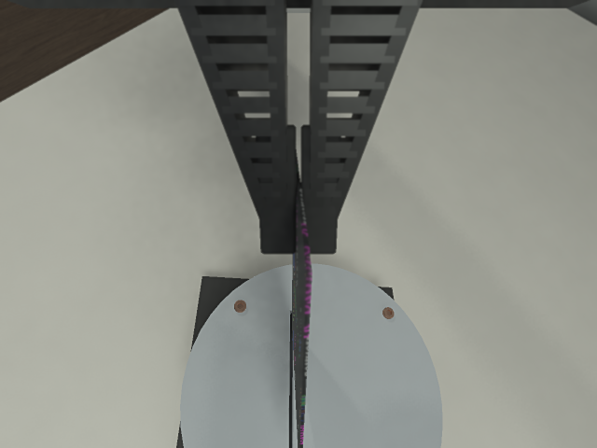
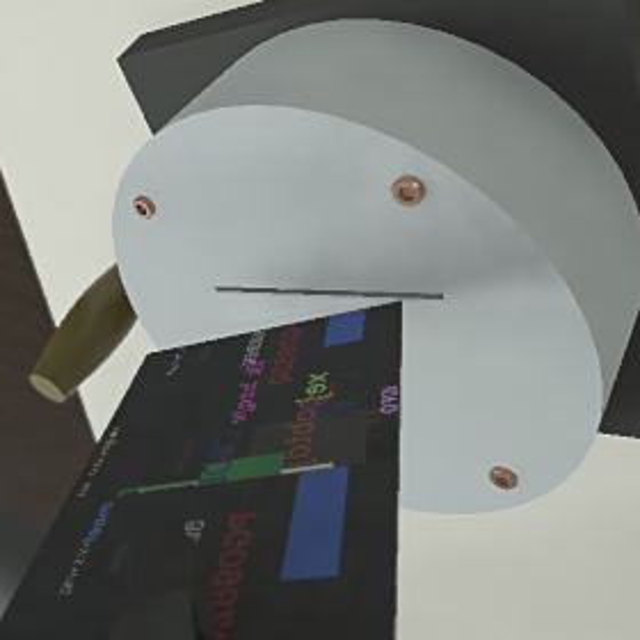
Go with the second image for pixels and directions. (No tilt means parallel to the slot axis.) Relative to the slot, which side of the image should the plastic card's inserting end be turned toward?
Right
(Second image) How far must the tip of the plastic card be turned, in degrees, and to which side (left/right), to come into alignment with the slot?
10 degrees, right
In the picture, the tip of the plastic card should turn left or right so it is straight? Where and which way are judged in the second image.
right
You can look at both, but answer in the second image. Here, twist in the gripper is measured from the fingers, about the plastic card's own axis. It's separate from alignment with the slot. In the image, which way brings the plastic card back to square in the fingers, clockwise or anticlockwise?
clockwise
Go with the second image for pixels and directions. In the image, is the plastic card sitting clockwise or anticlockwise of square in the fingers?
anticlockwise
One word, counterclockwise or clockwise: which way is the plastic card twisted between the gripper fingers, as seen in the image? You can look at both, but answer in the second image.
counterclockwise
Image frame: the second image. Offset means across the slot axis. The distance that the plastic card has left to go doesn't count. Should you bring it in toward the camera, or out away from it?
In toward the camera
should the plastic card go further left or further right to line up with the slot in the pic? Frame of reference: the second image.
further right
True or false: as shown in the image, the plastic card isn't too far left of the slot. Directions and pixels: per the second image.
False
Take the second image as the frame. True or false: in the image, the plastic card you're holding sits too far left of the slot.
True
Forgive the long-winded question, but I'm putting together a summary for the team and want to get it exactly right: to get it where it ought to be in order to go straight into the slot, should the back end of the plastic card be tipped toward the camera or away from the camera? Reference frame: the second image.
Away
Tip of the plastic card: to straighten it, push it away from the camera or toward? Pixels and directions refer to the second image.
Toward
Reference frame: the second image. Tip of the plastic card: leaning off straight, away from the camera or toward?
Away
